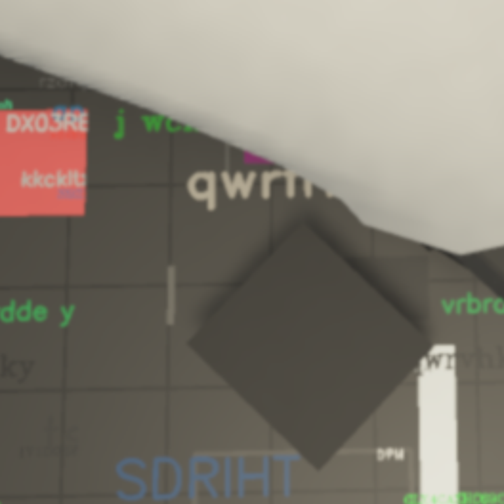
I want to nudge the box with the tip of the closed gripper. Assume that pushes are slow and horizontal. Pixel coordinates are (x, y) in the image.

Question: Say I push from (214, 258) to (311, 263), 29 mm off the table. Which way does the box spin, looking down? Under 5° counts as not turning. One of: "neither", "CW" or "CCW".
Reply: CW
